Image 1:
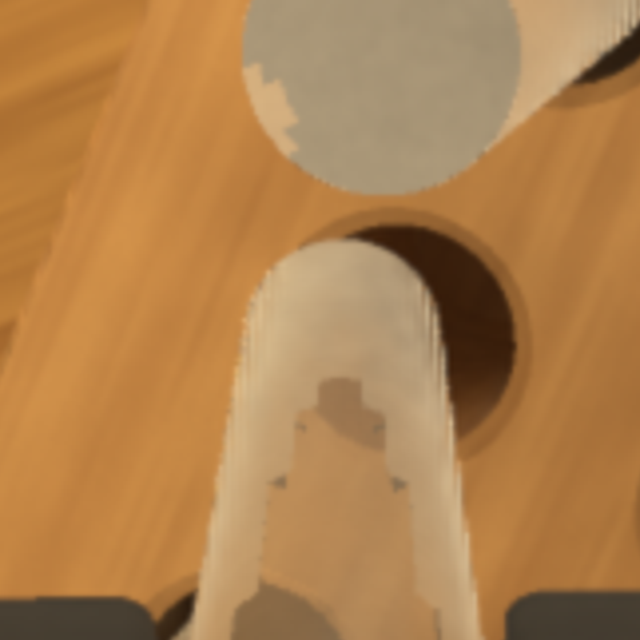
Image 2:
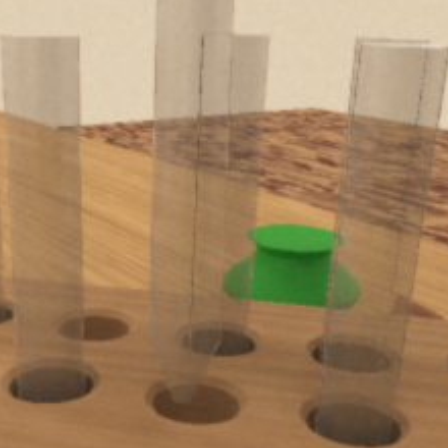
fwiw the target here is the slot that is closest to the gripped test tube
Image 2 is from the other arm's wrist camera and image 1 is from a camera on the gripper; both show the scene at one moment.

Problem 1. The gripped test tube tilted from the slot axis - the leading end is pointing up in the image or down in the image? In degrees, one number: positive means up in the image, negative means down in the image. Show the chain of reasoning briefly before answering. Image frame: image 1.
Leading end at x=342, y=297
50 mm back along its center line: x=338, y=538
If it were straight, that would be at x=120, y=490
The difference has a component of 41.8 px down in the image
At about 21.05 px/mm, that's 41.8 / 21.05 = 2.0 mm
Its back end leans asin(2.0 / 50) = 2° that way, so its leading end points up in the image
Answer: 2
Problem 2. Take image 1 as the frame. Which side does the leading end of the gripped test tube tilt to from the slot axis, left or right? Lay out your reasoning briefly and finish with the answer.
Leading end at x=342, y=297
50 mm back along its center line: x=338, y=538
If it were straight, that would be at x=120, y=490
The difference has a component of 211.9 px right
At about 20.99 px/mm, that's 211.9 / 20.99 = 10.1 mm
Its back end leans asin(10.1 / 50) = 12° that way, so its leading end points left
Answer: left
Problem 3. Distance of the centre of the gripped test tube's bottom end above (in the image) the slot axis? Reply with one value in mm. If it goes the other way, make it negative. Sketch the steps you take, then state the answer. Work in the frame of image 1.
Leading end at x=342, y=297, slot at x=396, y=343
Gap along the axis ≈ 1.5 mm
Pushed straight in, it lands at x=347, y=293
Its miss has a component of 48.1 px up in the image
Scale that way ≈ 15.19 px/mm
Offset = 48.1 / 15.19 = 3.2 mm
Answer: 3.2
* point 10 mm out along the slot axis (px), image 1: x=365, y=375
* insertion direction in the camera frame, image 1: [0.21, -0.13, 0.97]
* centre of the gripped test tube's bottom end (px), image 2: x=182, y=401
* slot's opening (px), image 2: x=196, y=398
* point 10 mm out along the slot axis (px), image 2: x=198, y=345
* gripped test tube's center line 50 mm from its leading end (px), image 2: x=192, y=93
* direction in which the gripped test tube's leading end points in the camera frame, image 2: [-0.02, 0.99, 0.17]
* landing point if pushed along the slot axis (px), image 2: x=182, y=408
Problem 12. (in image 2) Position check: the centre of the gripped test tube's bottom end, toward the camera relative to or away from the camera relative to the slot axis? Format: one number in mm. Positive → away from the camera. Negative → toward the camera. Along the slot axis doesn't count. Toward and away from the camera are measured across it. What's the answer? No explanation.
-3.9
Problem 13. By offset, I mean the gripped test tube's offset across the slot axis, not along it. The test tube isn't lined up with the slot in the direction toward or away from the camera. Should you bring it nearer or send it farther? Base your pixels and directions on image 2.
Farther
